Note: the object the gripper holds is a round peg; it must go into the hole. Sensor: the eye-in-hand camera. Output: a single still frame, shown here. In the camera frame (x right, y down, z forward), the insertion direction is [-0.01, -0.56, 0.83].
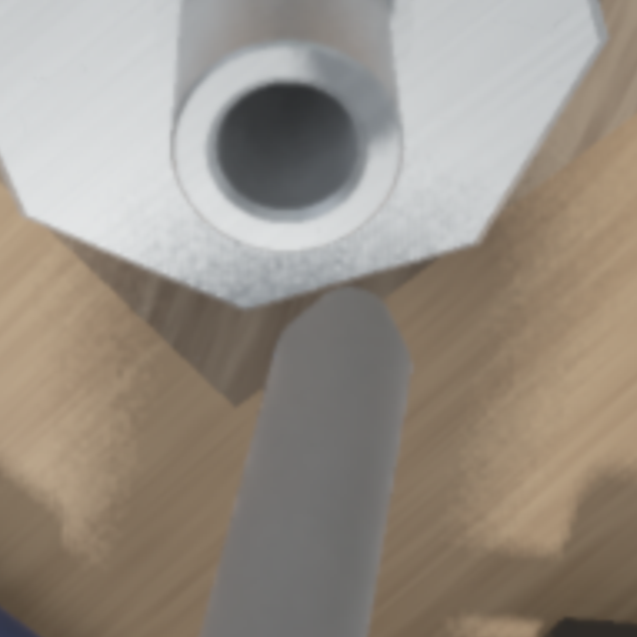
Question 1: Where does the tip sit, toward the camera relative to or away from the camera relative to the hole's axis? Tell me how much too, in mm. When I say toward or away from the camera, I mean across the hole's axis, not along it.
away, 9 mm
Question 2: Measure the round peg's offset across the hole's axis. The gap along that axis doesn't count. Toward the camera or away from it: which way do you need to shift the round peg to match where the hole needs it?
Toward
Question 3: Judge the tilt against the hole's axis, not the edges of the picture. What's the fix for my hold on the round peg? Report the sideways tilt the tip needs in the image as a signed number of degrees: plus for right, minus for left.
-8°
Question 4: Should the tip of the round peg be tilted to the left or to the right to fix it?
The tip should be tilted to the left.
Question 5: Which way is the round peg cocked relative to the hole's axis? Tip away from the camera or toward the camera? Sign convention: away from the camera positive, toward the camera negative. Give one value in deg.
0
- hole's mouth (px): (287, 151)
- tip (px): (351, 322)
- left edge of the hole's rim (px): (215, 155)
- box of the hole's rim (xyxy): [215, 85, 358, 215]
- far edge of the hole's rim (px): (290, 215)
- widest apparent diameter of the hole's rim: 143 px
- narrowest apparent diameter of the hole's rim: 129 px
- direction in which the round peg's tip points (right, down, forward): [0.14, -0.56, 0.82]
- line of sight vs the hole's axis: 26°
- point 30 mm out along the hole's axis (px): (292, 364)
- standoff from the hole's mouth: 10 mm
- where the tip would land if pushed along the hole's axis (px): (347, 254)
